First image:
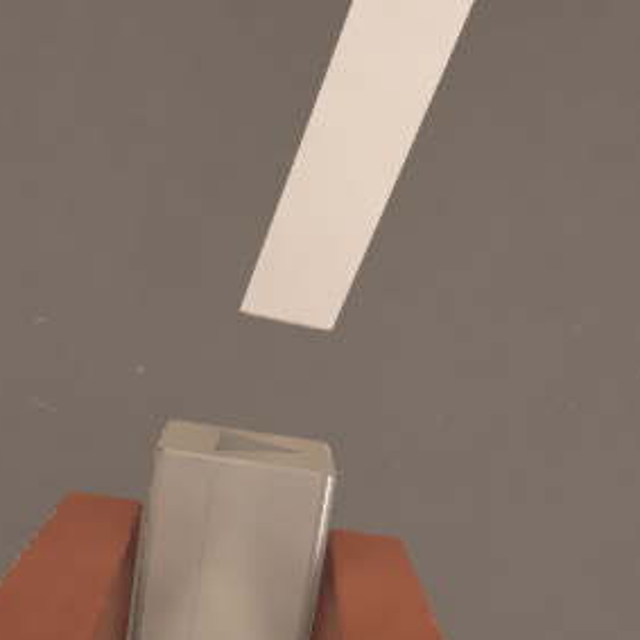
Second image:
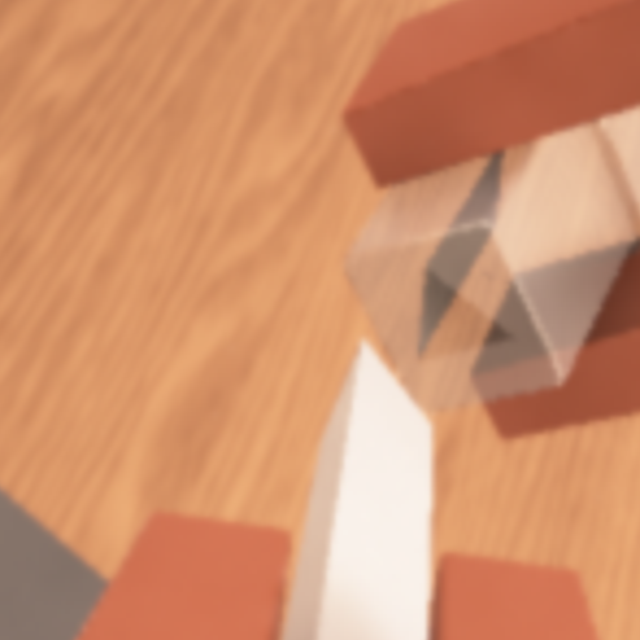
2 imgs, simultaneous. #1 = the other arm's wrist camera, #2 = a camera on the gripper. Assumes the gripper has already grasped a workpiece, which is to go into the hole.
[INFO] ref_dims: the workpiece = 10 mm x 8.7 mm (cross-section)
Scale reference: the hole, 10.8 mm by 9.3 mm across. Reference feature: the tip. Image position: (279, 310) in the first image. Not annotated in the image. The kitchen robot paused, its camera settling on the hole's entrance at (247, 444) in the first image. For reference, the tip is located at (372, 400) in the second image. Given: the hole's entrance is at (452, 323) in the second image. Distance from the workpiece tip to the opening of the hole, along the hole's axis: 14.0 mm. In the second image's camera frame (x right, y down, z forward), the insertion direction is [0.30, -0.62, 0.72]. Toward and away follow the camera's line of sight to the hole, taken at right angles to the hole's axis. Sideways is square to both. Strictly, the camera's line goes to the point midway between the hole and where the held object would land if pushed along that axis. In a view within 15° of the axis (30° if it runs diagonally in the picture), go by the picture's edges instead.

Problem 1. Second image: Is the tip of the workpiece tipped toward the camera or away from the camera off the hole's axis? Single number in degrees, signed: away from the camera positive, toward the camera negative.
+26
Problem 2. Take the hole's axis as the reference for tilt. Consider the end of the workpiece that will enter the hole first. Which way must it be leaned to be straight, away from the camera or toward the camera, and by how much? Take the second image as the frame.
Toward the camera, 26°
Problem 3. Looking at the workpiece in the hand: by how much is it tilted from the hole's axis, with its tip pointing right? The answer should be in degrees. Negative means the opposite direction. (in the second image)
-6
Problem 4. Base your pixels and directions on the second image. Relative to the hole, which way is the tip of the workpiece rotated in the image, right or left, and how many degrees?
Left, 6 degrees
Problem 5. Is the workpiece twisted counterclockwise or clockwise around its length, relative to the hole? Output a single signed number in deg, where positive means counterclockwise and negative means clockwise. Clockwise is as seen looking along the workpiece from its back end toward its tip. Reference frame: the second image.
-15
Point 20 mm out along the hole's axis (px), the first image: (276, 250)
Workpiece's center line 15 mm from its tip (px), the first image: (331, 179)
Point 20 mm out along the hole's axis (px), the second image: (382, 445)
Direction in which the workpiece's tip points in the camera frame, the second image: [-0.01, -0.35, 0.94]
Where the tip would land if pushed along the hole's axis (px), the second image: (421, 317)
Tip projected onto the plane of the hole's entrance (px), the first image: (260, 441)
